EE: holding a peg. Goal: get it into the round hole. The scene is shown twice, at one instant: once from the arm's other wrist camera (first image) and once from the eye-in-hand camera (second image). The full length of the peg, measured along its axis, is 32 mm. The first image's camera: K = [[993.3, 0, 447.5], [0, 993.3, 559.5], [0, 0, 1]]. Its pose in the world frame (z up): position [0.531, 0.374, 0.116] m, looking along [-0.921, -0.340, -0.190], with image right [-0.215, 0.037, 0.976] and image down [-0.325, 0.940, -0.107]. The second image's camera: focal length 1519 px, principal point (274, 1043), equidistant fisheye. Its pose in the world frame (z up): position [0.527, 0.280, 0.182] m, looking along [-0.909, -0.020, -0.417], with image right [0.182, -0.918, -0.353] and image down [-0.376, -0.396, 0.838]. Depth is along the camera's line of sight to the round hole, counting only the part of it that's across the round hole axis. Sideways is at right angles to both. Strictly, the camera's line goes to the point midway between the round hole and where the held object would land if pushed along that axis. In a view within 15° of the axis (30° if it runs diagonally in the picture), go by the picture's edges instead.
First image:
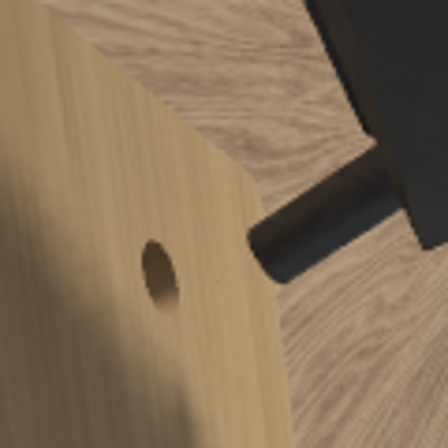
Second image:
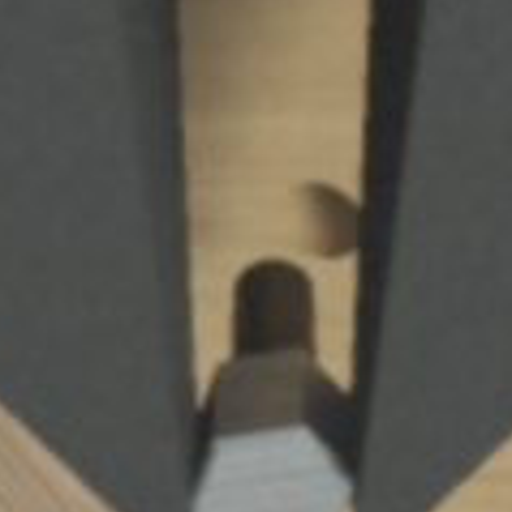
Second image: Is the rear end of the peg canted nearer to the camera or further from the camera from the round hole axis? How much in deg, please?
16 degrees nearer

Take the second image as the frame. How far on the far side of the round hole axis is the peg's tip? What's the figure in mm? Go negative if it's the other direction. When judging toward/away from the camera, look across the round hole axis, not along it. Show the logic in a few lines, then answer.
The second image: tip at (273, 290), round hole at (320, 221)
The first image: tip at (263, 259), round hole at (161, 279)
Let g be the gap along the axis, d the offset away from the second image's camera, and s the offset to the right in the second image
s ≈ 0.1 mm
In the second image it looks 7.4 mm out along the axis: 0.6 g + 0.8 d = 7.4
In the first image it looks 11.4 mm out along the axis: 0.91 g + 0.24 d + 0.33 s = 11.4
Solving: g = 12.5 mm, d = -0.1 mm
Final answer: -0.1

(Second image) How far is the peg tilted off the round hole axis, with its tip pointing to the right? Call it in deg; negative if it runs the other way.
-15
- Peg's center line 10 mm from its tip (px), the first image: (337, 210)
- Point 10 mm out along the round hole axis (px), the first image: (242, 264)
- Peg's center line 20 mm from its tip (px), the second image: (273, 410)
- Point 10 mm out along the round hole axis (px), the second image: (281, 275)
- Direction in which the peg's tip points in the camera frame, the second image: [0.00, -0.84, 0.55]
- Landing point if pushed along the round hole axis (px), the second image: (322, 221)
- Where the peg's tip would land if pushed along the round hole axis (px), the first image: (160, 277)
